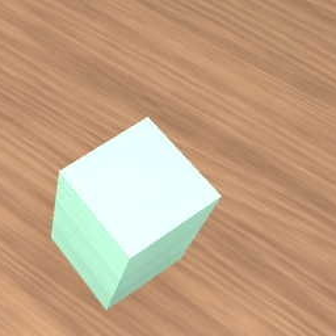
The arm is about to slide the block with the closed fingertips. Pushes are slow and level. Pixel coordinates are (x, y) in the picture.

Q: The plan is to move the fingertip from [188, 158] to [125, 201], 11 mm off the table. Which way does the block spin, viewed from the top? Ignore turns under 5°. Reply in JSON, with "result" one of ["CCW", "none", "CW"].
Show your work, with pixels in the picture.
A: In the picture, it goes mostly left.
The center of mass is at [125, 219]. Projected to the push's height, it's at [118, 239].
The push's line passes above the center of mass.
Pushing left, above the center of mass, turns it counterclockwise.
Answer: {"result": "CCW"}
